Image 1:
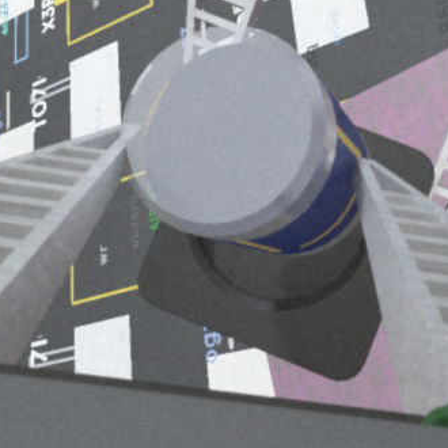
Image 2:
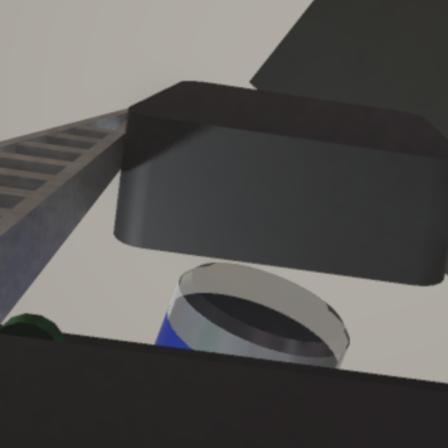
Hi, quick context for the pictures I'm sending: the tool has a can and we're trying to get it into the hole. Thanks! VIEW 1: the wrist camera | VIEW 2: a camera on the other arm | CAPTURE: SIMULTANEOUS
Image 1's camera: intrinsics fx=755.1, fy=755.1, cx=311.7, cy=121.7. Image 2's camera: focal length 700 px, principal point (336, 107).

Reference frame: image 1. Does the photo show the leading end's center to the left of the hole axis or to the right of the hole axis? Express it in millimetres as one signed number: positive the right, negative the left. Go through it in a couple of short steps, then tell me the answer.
Leading end at (296, 178), hole at (279, 214)
Gap along the axis ≈ 14.0 mm
Pushed straight in, it lands at (300, 179)
Its miss has a component of 21.2 px to the right
Scale that way ≈ 3.82 px/mm
Offset = 21.2 / 3.82 = 5.5 mm
So: 5.5
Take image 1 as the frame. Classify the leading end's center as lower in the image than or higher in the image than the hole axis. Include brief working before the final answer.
Leading end at (296, 178), hole at (279, 214)
Gap along the axis ≈ 14.0 mm
Pushed straight in, it lands at (300, 179)
Its miss has a component of 35.1 px toward the top of the picture
Scale that way ≈ 3.84 px/mm
Offset = 35.1 / 3.84 = 9.1 mm
So: Higher
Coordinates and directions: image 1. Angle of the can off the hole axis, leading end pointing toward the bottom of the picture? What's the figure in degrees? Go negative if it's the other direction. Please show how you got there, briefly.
Leading end at (296, 178)
50 mm back along its center line: (229, 133)
If it were straight, that would be at (278, 168)
The difference has a component of 36.2 px toward the top of the picture
At about 5.57 px/mm, that's 36.2 / 5.57 = 6.5 mm
Its tail end leans asin(6.5 / 50) = 7° that way, so its leading end points toward the bottom of the picture
So: 7
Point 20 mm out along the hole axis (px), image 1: (271, 216)
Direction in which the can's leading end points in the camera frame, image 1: [0.23, 0.23, 0.95]
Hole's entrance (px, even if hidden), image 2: (273, 218)
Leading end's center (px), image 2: (269, 299)
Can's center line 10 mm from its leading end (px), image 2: (252, 342)
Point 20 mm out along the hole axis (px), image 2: (260, 304)
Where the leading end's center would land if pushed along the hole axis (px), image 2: (278, 234)
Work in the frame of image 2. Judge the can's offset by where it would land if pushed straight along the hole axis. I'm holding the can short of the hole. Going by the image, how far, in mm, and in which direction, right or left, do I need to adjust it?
1.7 mm, left
